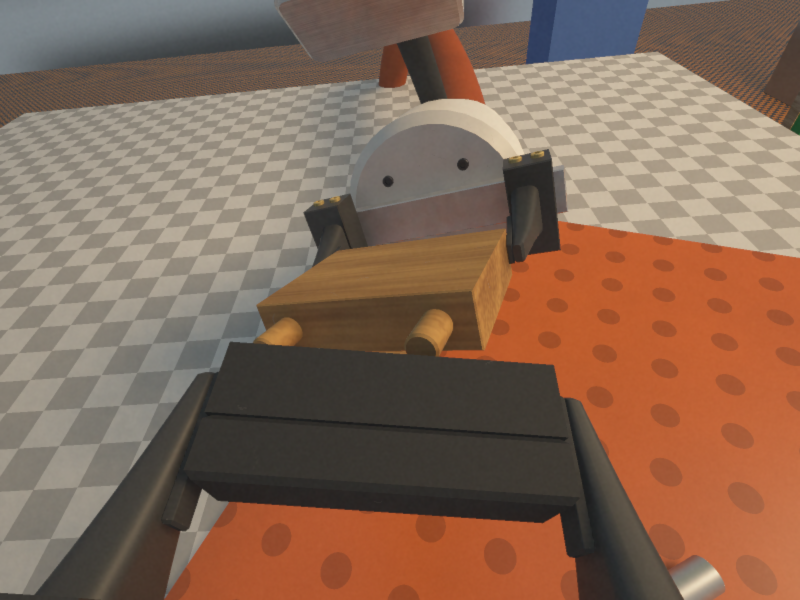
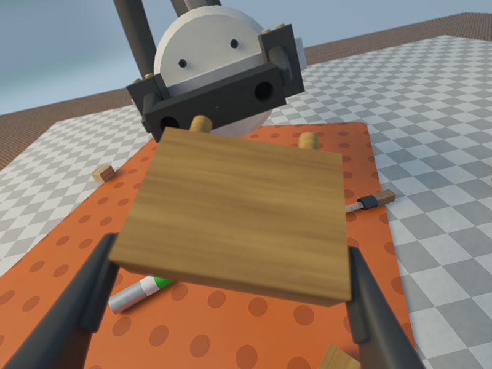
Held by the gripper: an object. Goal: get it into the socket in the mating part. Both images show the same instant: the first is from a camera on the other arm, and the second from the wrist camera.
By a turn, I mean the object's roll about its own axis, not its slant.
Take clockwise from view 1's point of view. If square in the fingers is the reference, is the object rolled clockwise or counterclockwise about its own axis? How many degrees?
0.4 degrees clockwise
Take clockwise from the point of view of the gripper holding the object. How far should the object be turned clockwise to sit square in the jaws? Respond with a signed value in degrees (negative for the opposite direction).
0.4
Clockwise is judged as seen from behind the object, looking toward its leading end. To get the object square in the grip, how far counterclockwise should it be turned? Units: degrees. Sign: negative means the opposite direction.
-0.4
